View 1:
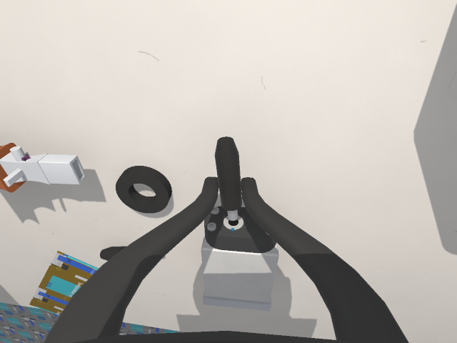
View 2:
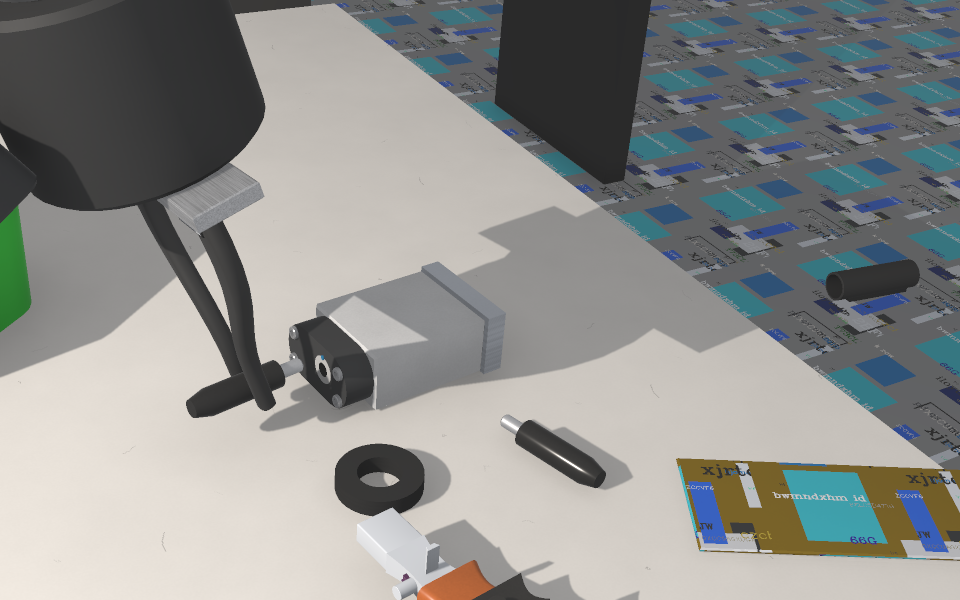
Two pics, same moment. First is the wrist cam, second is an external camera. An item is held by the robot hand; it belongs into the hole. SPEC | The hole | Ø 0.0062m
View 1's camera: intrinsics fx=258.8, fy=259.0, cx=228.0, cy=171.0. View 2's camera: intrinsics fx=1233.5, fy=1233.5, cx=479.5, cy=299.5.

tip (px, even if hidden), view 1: [233, 218]
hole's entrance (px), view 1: [233, 222]
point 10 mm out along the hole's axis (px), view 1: [233, 209]
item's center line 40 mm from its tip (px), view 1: [227, 157]
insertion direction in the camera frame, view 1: [-0.01, 0.80, 0.59]
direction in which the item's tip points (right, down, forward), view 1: [0.08, 0.81, 0.59]
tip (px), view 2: [300, 363]
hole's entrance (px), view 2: [322, 369]
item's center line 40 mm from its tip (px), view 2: [211, 400]
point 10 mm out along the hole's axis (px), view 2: [300, 377]
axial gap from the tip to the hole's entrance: 10.1 mm
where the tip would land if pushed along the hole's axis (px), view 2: [322, 356]
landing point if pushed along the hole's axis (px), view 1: [232, 230]

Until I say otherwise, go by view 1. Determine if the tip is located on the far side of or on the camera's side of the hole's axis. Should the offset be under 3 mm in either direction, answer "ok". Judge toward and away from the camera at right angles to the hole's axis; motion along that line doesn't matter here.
camera's side

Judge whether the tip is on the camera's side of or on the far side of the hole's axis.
camera's side

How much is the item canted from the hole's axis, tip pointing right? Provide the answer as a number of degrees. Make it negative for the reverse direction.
5

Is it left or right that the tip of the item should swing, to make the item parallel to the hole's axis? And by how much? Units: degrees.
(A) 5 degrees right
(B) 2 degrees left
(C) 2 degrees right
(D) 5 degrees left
D

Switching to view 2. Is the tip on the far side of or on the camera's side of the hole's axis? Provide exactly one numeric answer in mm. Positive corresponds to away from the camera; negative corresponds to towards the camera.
-3.9

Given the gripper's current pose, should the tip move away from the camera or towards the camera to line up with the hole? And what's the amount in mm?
away, 3.9 mm
